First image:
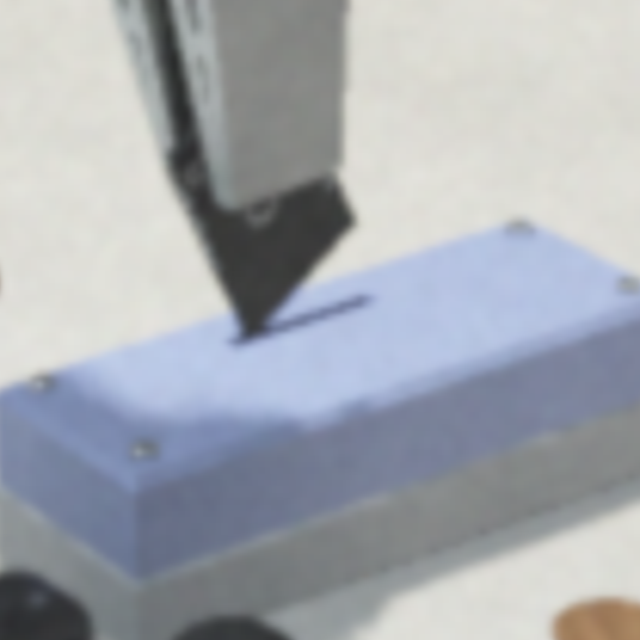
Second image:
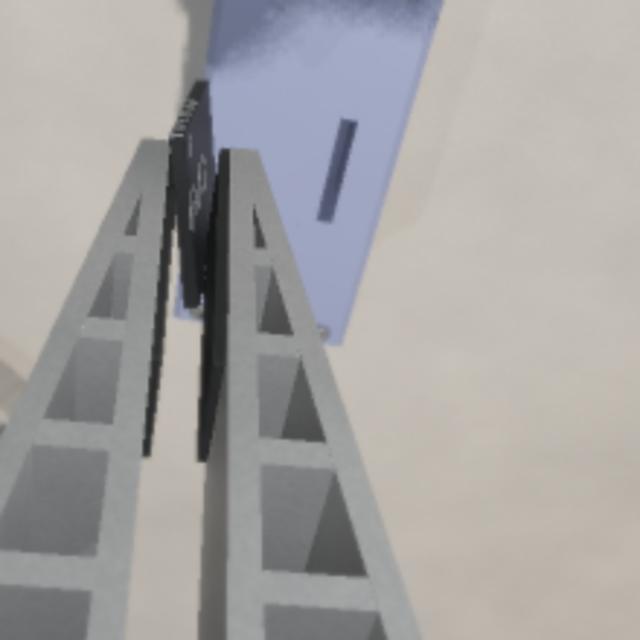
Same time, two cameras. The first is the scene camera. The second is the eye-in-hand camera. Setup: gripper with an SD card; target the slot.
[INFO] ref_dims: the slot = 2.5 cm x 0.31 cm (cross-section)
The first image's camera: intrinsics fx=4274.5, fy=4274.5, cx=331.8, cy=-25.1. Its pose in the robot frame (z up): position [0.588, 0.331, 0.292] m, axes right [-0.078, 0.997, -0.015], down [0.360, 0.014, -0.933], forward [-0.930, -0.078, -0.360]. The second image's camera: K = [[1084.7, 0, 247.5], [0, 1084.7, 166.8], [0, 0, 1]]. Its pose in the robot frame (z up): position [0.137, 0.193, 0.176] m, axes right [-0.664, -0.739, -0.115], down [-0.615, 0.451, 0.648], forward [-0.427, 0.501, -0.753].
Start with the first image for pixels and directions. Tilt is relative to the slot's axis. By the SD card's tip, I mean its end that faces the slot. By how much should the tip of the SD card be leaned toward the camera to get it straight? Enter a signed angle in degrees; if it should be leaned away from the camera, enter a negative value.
14.4°

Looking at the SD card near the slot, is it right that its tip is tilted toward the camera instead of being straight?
No

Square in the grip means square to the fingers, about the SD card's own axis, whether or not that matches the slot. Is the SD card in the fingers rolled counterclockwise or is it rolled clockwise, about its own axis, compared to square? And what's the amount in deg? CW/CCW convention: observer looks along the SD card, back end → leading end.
Counterclockwise, 10.8°

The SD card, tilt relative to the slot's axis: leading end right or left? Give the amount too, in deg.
Right, 18.7°

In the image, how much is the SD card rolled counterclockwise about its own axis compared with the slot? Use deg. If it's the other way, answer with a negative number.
13.2

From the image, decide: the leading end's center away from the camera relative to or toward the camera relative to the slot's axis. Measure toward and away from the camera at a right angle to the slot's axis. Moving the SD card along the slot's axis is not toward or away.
Toward

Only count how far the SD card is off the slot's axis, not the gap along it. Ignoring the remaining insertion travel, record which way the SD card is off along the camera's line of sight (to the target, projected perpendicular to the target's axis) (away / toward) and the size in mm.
Toward, 27.3 mm
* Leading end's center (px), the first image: [302, 280]
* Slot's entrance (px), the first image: [301, 320]
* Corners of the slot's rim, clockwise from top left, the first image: [223, 340], [366, 293], [378, 300], [235, 348]
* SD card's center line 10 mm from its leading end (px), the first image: [277, 226]
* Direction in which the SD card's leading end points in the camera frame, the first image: [0.33, 0.76, 0.55]
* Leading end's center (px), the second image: [207, 154]
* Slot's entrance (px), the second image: [336, 173]
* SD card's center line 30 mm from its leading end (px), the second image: [185, 219]
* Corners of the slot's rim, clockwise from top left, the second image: [340, 118], [358, 121], [332, 223], [315, 220]
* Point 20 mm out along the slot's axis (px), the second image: [329, 251]
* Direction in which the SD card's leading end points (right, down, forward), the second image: [0.06, -0.30, 0.95]
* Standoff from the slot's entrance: 19.1 mm
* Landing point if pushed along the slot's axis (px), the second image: [223, 82]
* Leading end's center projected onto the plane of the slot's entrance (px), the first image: [304, 407]

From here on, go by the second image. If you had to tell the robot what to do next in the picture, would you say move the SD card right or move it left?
I'd say move it right.

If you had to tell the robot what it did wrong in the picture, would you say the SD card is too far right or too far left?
I'd say it's too far left.

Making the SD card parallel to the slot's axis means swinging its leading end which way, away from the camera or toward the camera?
Toward
